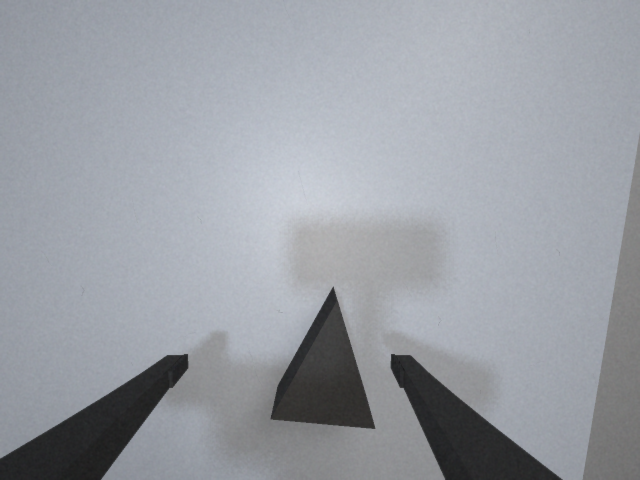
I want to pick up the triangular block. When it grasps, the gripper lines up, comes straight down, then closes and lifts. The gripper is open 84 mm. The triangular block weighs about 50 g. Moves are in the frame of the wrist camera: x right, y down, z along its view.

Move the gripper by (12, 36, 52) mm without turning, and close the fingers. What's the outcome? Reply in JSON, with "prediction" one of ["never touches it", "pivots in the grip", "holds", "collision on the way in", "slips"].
{"prediction": "holds"}
